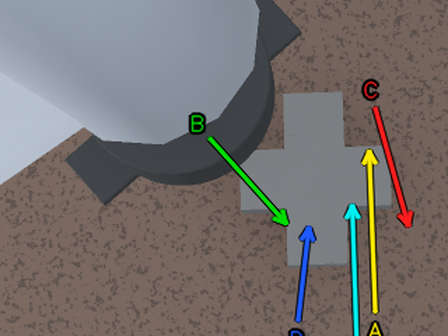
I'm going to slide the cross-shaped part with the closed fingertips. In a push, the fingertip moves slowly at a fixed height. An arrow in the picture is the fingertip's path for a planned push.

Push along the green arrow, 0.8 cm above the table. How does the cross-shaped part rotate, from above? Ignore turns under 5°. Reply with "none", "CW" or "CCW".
CCW
